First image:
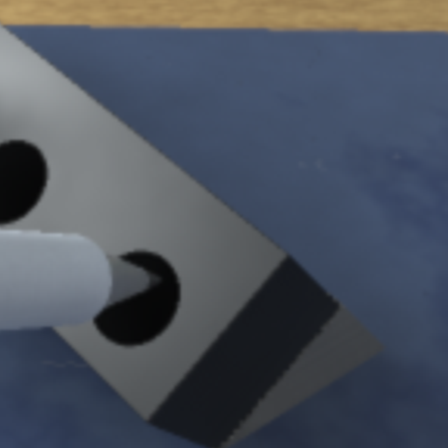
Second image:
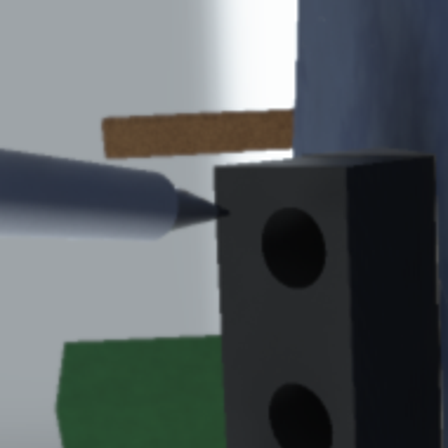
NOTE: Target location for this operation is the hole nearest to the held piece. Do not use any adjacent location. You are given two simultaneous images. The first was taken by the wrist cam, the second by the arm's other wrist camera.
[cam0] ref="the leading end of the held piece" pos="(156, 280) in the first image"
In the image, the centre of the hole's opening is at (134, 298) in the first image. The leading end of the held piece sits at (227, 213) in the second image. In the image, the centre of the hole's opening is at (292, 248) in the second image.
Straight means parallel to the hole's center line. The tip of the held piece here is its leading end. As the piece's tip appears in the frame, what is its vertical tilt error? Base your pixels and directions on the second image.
Tip tilted down

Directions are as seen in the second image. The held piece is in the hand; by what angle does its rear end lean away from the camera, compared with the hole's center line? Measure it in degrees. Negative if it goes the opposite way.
-15

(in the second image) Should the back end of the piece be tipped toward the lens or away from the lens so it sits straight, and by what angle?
Away from the lens, 15°

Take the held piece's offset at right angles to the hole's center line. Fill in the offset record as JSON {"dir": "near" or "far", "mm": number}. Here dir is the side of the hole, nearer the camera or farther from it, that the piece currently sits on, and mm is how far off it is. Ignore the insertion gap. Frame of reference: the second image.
{"dir": "far", "mm": 4.2}
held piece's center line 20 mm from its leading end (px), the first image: (101, 280)
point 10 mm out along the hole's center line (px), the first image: (110, 283)
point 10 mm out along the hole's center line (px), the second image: (262, 254)
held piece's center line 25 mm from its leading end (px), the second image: (161, 207)
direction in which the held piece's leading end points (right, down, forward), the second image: [0.56, 0.08, 0.82]
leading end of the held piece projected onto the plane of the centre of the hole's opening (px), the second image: (270, 206)
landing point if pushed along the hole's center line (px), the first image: (188, 301)
